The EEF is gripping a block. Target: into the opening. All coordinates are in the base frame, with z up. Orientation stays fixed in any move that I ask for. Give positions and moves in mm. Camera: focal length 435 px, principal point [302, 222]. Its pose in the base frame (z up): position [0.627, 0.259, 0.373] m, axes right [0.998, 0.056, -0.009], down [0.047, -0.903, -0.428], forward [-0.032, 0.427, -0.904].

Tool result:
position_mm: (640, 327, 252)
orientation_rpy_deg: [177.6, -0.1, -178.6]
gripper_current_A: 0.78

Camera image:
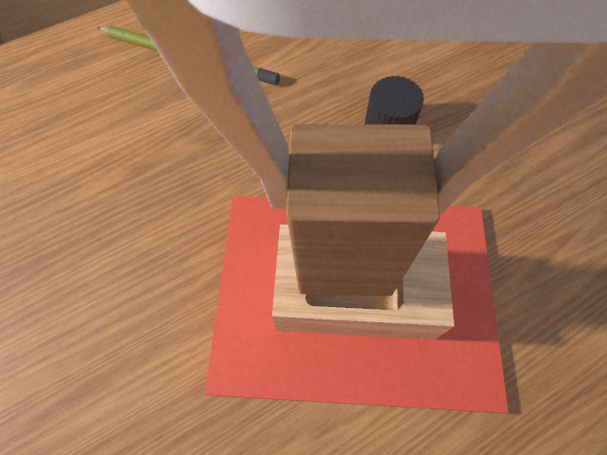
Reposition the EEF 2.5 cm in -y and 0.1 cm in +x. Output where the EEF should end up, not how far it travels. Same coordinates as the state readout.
(641, 302, 252)

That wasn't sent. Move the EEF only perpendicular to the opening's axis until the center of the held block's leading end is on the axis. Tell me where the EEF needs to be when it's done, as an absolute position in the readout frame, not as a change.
(645, 326, 252)
